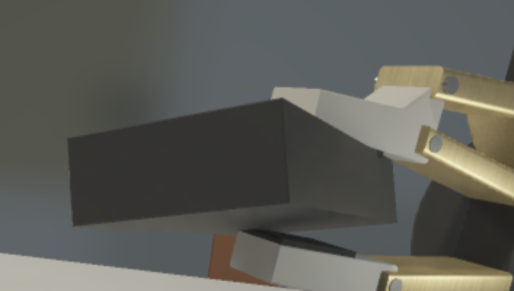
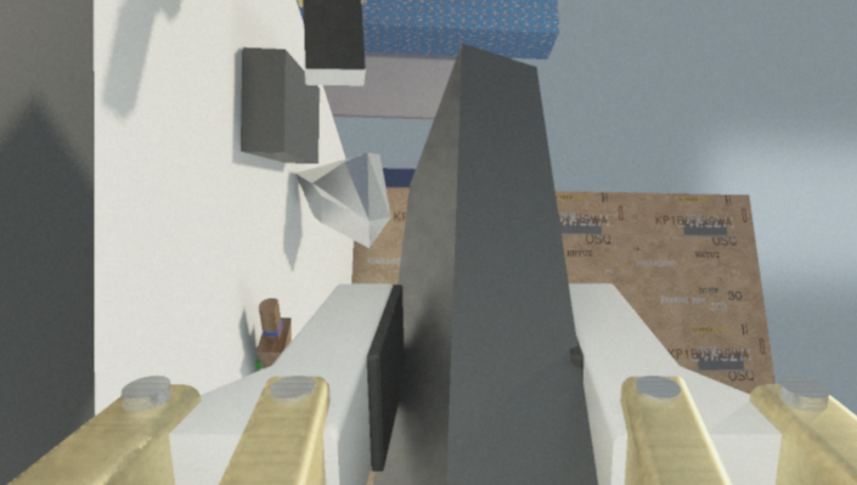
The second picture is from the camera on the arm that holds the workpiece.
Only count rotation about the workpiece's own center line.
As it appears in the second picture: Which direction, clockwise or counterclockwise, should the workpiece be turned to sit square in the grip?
Counterclockwise
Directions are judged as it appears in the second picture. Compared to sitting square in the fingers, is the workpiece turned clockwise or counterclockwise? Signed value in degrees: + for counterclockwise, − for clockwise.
-19.2
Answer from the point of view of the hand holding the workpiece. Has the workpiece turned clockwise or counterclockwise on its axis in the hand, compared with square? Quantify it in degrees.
Clockwise, 19.2°
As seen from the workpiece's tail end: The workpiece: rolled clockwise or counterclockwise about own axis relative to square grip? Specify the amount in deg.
Clockwise, 19.2°
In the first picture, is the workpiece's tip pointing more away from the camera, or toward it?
Toward
